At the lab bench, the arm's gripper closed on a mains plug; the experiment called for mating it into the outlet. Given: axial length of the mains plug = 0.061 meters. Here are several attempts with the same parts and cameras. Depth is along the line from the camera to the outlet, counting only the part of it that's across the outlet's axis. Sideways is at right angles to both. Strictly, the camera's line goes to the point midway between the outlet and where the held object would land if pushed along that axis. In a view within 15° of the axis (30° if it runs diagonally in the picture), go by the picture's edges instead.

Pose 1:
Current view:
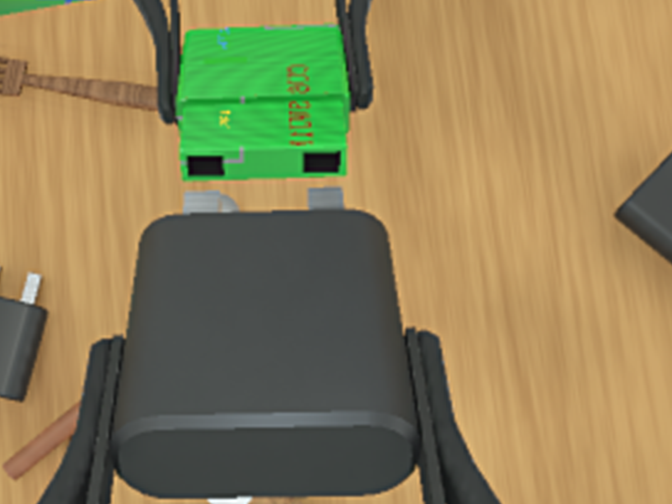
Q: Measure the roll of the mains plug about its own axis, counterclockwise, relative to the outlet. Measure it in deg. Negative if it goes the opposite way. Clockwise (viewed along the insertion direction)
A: 0

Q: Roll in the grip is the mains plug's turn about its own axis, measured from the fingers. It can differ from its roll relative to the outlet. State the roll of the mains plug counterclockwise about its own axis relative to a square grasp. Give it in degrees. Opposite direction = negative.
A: 0

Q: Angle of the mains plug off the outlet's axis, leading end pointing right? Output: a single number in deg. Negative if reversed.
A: 0
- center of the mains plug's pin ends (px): (263, 196)
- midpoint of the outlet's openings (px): (263, 164)
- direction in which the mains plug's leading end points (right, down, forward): [0.01, -0.70, 0.71]
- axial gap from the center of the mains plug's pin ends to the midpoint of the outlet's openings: 10.3 mm

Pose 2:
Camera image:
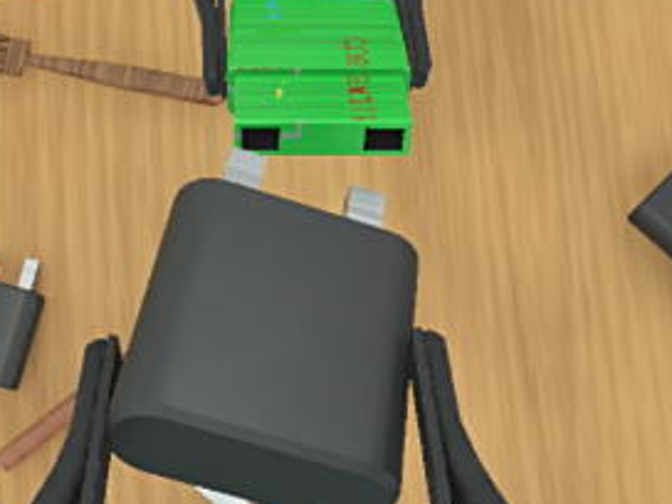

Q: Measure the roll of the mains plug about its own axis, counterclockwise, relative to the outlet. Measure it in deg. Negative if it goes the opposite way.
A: -15

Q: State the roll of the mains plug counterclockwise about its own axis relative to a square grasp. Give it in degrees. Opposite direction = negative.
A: -17

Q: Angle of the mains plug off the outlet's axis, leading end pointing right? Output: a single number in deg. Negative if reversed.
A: +10
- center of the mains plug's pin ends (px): (306, 176)
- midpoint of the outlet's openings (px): (321, 139)
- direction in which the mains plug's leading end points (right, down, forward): [0.17, -0.78, 0.61]
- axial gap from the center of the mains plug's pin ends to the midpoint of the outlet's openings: 5.3 mm

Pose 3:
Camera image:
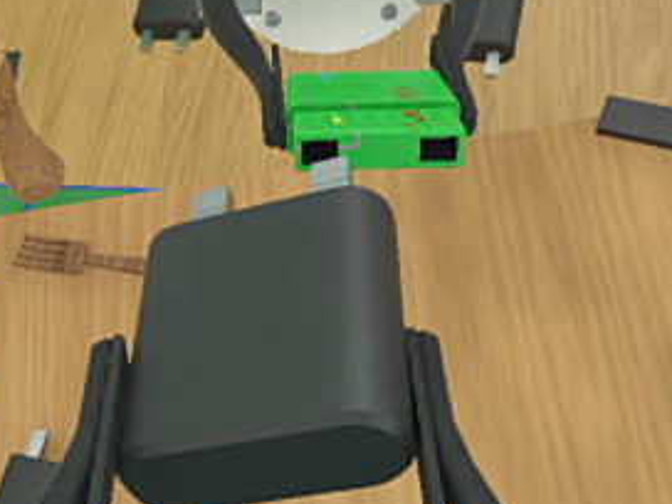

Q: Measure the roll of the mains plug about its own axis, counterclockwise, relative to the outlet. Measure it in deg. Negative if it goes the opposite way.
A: +16

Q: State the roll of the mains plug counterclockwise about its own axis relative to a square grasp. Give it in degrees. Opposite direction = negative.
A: +17

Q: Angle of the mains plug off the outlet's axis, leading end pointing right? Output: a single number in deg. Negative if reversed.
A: +4
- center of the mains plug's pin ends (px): (272, 181)
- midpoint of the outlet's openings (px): (379, 150)
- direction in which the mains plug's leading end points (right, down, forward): [0.05, -0.76, 0.64]
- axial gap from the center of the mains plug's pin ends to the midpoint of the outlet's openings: 10.3 mm

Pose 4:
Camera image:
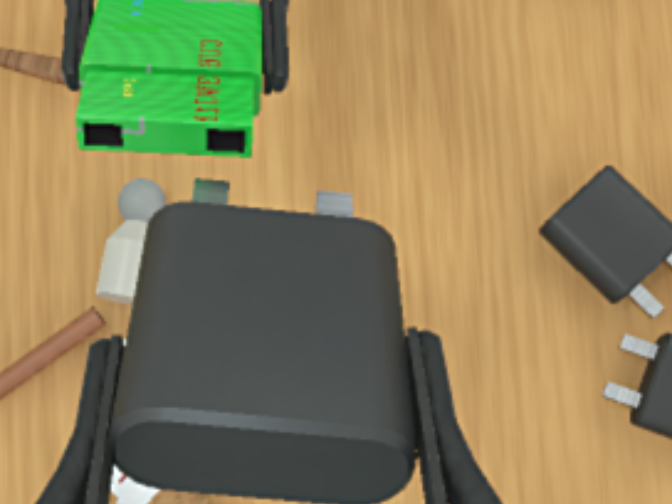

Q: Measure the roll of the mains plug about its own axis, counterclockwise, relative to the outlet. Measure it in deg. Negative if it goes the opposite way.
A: -2

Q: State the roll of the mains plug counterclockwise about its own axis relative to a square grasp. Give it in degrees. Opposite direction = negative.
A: -8

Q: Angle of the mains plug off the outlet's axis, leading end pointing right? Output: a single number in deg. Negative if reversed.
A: +2
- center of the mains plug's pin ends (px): (272, 193)
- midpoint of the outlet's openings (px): (164, 137)
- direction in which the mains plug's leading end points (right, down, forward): [0.05, -0.72, 0.70]
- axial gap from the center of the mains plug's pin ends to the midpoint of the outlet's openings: 5.4 mm

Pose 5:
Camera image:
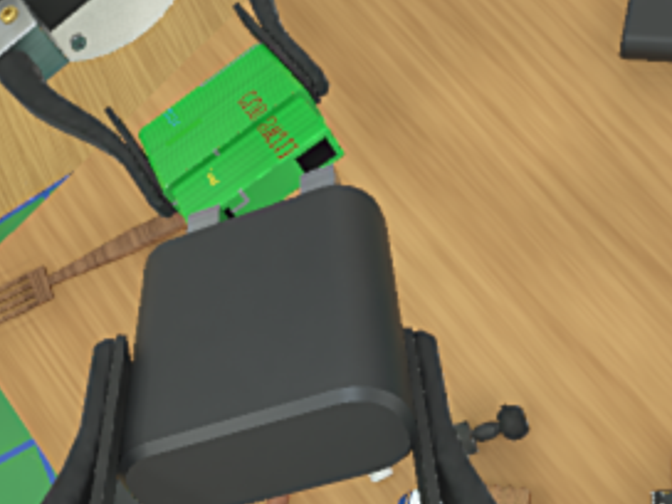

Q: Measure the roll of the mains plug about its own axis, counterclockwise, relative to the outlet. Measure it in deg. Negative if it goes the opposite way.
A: -7

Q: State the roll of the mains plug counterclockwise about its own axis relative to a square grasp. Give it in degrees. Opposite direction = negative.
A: +21

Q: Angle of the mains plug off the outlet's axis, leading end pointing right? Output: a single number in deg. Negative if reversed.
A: +19
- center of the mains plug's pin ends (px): (263, 196)
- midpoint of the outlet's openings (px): (267, 191)
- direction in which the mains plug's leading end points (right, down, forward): [0.01, -0.70, 0.71]
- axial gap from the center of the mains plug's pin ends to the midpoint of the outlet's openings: 4.5 mm

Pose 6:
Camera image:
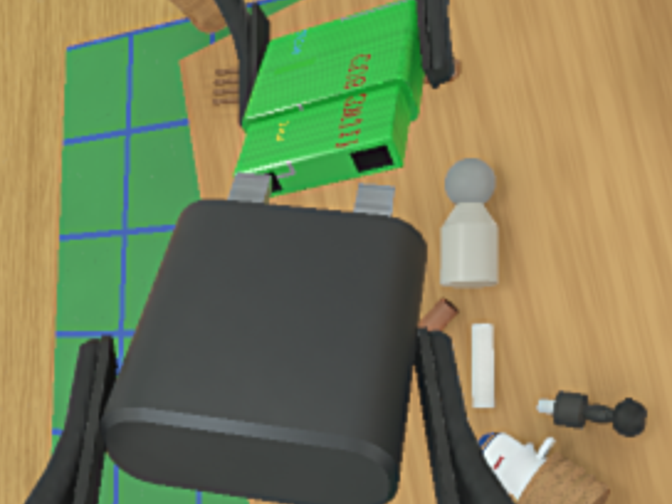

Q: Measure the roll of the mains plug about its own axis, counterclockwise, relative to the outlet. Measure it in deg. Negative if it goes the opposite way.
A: -22

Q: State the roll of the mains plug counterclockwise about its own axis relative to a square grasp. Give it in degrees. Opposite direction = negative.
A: 0

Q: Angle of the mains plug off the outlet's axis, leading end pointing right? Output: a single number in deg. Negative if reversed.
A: 0
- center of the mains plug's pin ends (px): (315, 186)
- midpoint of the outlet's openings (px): (315, 172)
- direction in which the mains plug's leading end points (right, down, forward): [0.21, -0.74, 0.64]
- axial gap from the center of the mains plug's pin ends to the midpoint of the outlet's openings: 6.3 mm
